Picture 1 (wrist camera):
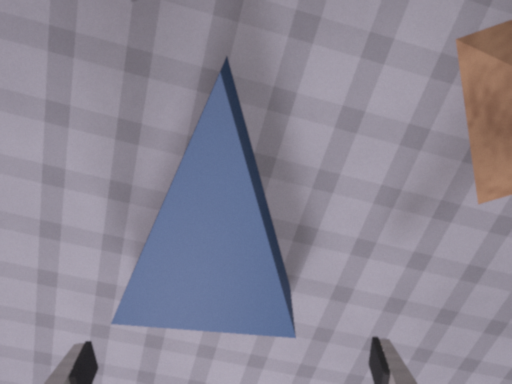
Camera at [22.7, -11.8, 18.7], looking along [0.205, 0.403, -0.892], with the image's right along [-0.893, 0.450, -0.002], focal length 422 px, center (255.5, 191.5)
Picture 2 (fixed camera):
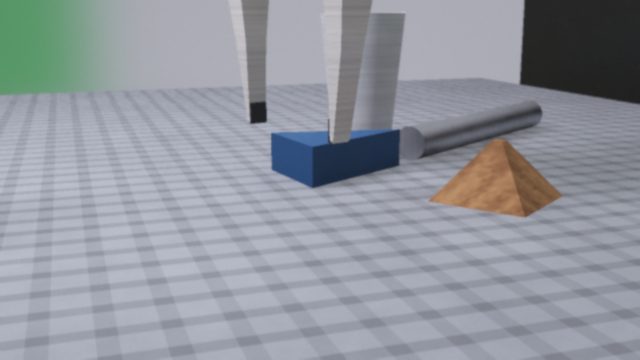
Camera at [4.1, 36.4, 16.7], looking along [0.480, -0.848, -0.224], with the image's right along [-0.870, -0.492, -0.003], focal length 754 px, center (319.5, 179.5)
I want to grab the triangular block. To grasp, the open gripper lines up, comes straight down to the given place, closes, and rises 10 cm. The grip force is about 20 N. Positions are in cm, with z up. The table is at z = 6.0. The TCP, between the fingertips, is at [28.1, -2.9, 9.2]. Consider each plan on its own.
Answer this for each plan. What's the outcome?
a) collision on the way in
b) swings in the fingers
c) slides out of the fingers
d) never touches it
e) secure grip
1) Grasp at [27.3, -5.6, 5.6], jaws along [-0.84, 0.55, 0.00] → a
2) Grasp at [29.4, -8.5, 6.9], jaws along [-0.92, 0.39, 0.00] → a
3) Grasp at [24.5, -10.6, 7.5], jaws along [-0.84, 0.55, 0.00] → e
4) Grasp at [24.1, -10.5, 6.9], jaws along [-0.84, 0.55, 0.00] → e
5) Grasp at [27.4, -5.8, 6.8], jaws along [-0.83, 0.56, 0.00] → e
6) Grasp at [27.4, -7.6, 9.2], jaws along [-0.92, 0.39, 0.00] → d
